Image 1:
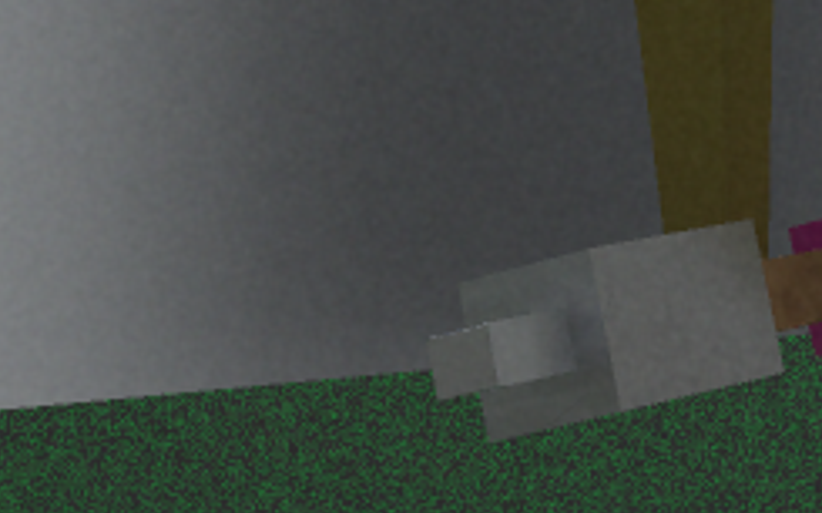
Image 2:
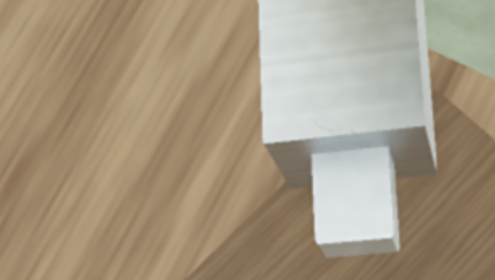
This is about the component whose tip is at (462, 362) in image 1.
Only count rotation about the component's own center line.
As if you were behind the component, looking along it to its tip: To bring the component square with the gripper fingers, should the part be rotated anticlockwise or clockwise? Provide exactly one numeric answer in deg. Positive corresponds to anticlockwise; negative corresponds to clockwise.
+16
